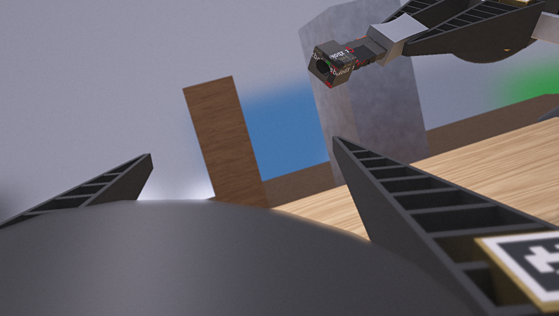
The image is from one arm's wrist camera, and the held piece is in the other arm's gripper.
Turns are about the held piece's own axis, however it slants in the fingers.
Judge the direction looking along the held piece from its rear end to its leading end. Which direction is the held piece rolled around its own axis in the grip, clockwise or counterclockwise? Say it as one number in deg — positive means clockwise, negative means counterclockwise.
-16
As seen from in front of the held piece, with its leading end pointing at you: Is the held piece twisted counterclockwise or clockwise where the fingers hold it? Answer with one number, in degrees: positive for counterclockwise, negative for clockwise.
-16
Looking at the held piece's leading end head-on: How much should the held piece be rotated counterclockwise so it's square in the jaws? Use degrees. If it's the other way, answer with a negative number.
16
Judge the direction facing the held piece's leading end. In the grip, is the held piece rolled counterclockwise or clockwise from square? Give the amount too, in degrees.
Clockwise, 16°
